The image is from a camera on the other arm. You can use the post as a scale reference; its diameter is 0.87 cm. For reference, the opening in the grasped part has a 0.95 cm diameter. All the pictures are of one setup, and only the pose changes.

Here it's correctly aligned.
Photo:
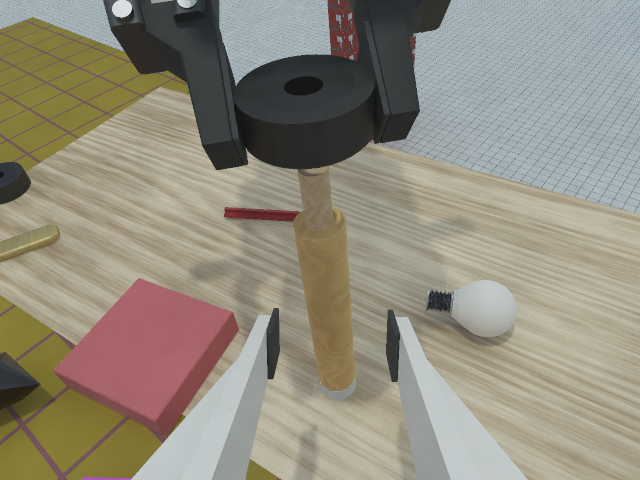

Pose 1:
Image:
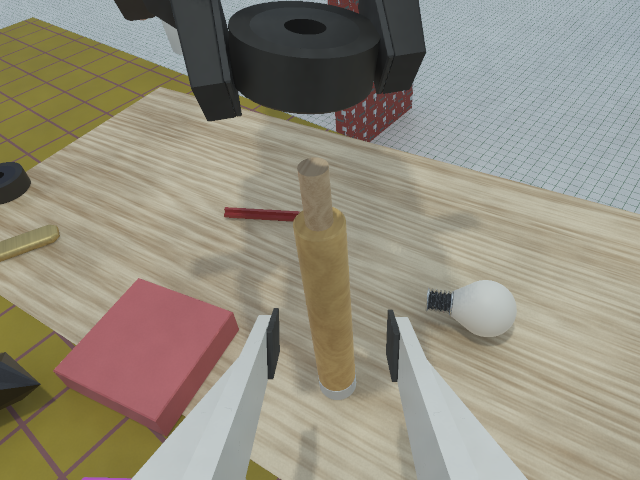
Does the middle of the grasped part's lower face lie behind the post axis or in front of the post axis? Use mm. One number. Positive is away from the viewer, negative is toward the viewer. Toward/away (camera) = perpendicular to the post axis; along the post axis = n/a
1.8
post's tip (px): (312, 166)
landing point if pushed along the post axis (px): (311, 162)
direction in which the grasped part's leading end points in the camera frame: [-0.08, 0.72, 0.69]

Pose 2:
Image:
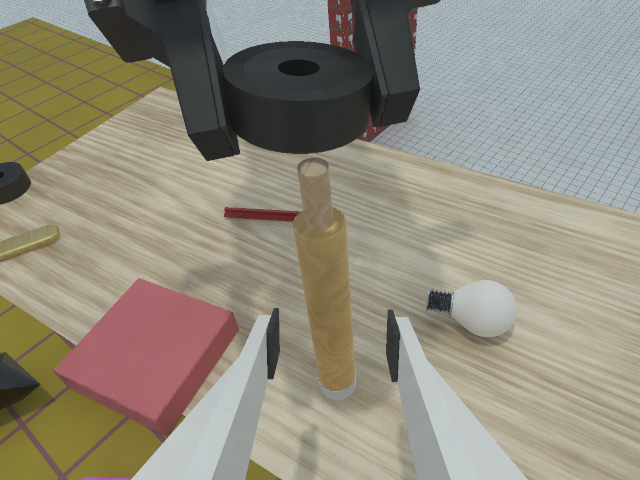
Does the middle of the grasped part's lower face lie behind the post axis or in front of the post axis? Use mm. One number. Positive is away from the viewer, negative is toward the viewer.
-3.7
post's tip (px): (312, 166)
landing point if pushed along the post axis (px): (306, 175)
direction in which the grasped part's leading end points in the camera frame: [-0.03, 0.75, 0.66]

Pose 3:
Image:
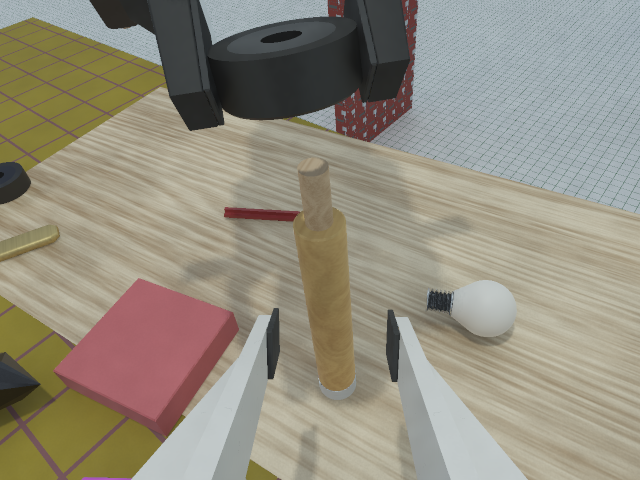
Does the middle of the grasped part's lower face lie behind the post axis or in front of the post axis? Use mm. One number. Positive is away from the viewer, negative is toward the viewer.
-1.4
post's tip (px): (312, 166)
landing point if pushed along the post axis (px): (302, 171)
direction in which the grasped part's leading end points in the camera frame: [0.16, 0.80, 0.57]

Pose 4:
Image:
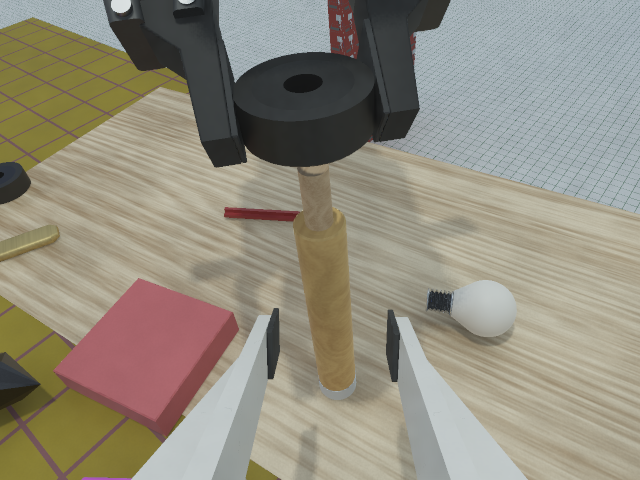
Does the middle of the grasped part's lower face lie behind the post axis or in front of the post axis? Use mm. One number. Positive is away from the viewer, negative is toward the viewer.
-0.1
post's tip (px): (312, 166)
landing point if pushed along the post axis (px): (312, 166)
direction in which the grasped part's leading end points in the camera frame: [0.08, 0.70, 0.71]
